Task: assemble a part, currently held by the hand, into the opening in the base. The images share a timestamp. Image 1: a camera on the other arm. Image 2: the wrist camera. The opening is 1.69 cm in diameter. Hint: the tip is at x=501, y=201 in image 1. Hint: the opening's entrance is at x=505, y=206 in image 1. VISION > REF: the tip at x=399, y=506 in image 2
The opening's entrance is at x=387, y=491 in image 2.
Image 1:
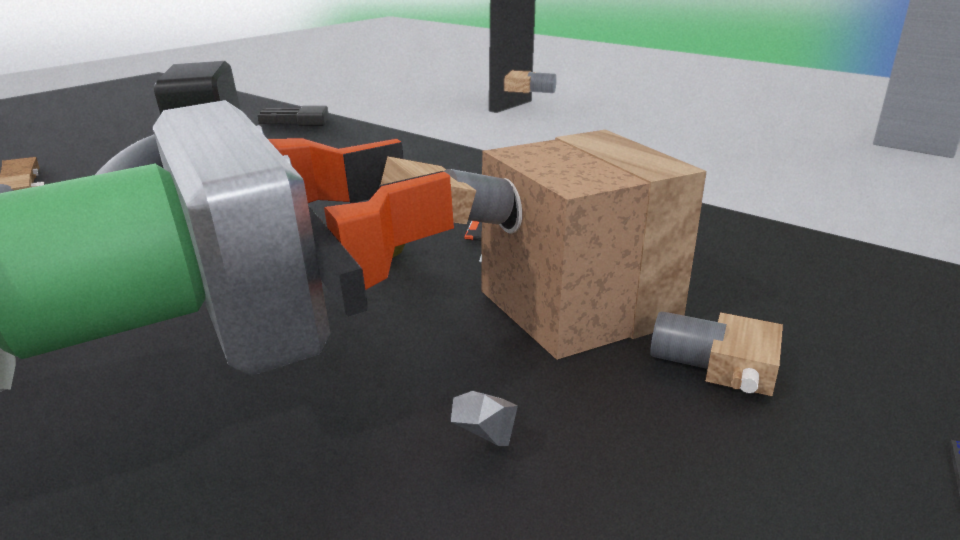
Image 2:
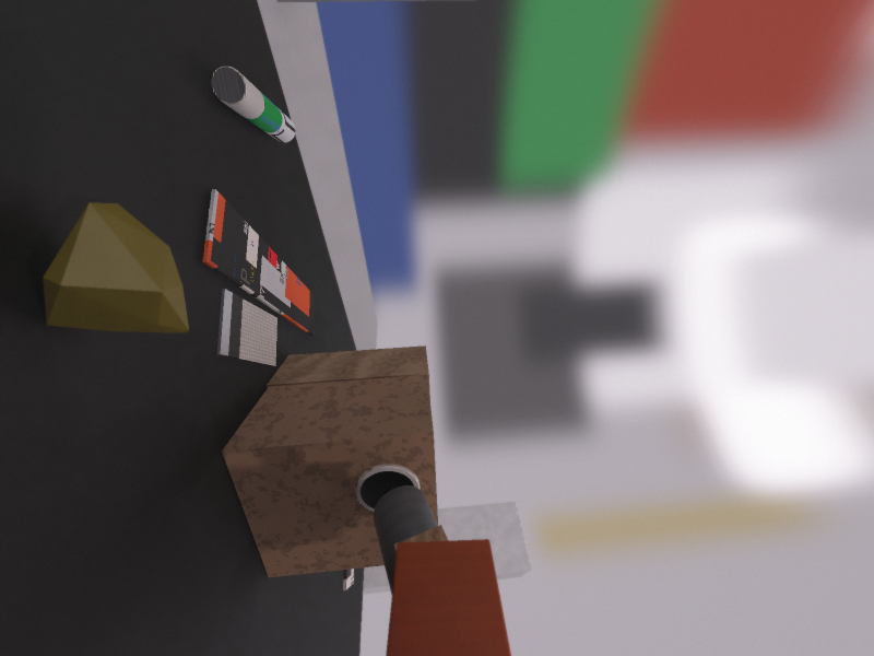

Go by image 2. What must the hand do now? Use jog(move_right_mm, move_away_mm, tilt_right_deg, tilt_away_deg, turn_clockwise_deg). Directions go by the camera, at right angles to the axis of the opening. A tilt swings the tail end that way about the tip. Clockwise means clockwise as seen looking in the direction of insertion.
jog(-3.7, -2.4, -18, 3, 0)
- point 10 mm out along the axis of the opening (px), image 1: x=481, y=211
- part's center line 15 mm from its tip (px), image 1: x=465, y=196
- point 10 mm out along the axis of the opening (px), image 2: x=385, y=522
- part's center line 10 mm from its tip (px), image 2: x=409, y=536
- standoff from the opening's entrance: 3.2 mm
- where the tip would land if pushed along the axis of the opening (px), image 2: x=399, y=497
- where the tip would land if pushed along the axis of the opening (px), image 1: x=509, y=200
